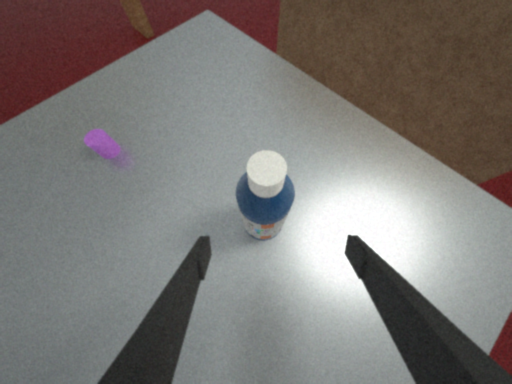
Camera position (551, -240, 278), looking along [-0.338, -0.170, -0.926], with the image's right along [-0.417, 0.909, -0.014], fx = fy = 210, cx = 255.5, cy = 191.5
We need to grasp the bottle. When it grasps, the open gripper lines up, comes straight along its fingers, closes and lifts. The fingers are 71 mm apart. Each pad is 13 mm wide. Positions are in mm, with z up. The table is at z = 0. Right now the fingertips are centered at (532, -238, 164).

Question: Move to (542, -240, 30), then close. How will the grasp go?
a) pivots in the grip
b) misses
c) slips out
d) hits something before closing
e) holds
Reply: b
